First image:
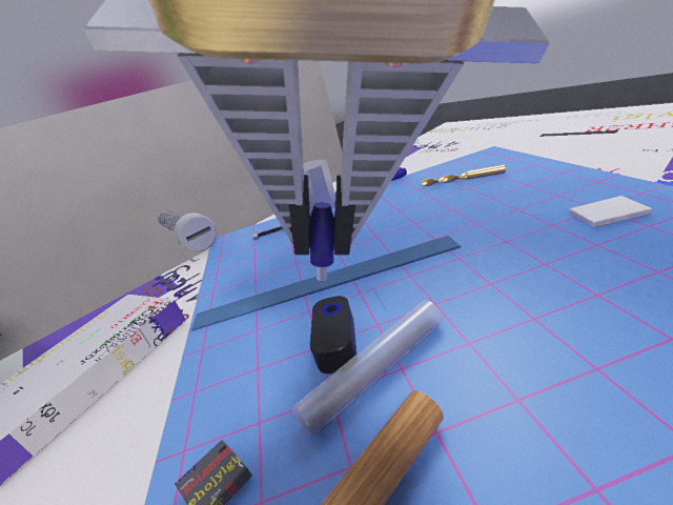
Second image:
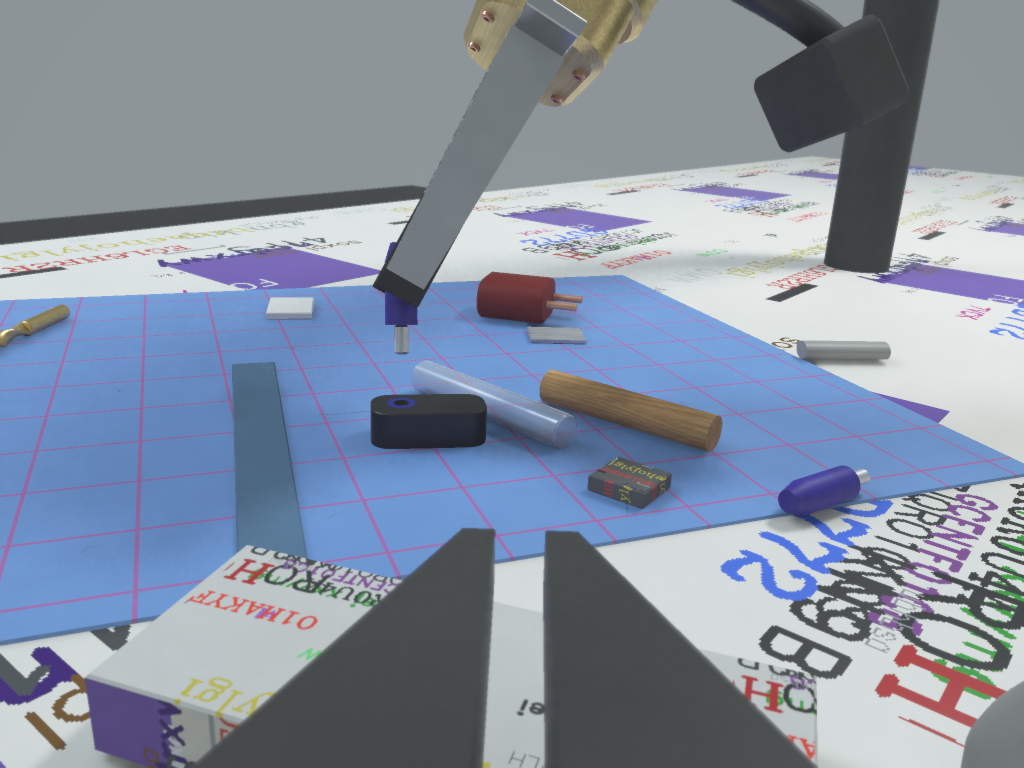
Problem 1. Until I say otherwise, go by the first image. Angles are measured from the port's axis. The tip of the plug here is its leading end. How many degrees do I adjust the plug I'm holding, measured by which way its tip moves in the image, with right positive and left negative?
16°
